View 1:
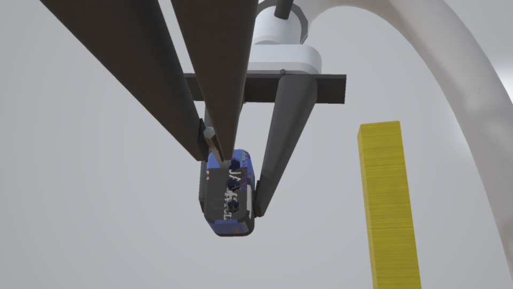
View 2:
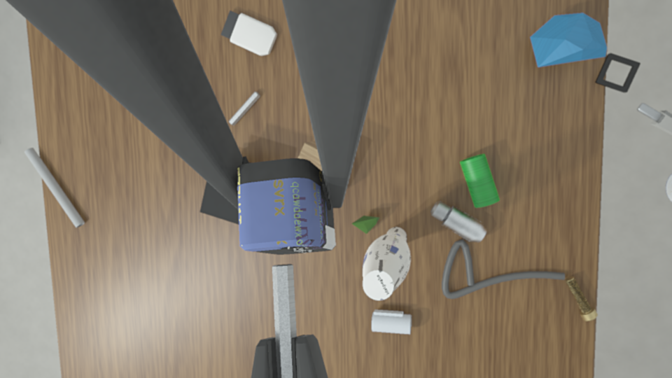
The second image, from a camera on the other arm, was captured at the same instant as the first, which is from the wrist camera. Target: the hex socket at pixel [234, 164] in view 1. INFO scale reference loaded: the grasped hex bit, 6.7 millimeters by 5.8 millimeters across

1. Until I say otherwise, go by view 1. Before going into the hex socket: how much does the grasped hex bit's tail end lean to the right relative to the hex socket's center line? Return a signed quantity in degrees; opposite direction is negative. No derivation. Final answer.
-3
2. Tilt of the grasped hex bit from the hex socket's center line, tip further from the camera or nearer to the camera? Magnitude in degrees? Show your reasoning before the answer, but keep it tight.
Tip at (225, 163)
30 mm back along its center line: (213, 139)
If it were straight, that would be at (214, 135)
The difference has a component of 3.3 px nearer to the camera
At about 1.86 px/mm, that's 3.3 / 1.86 = 1.8 mm
Its tail end leans asin(1.8 / 30) = 3° that way, so its tip points further from the camera
=> 3° further
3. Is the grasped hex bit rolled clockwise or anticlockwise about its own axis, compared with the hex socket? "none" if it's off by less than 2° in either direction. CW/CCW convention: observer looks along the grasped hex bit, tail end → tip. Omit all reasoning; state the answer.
anticlockwise
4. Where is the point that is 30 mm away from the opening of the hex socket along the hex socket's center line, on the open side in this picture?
(225, 137)
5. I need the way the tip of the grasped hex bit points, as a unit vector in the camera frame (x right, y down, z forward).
[0.11, 0.41, 0.90]
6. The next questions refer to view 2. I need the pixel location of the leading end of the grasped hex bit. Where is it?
(282, 264)
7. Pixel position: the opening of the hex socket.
(291, 247)
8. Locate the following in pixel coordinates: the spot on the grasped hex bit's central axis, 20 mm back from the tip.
(285, 328)
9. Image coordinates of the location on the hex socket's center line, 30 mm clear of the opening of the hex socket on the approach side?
(296, 345)
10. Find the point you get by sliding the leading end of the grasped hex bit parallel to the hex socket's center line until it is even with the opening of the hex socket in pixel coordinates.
(281, 248)
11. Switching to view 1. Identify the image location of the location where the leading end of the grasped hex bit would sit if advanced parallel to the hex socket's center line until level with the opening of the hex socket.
(226, 167)
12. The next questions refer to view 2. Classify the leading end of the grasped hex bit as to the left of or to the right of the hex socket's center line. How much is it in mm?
3.2 mm left
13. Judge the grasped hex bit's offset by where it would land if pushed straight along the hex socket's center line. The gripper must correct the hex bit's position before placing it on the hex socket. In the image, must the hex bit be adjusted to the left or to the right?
To the right
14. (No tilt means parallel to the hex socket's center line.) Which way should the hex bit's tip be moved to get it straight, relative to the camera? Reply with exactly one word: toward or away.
away
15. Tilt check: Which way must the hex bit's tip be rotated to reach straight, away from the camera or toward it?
The tip must be rotated 4° away from the camera.
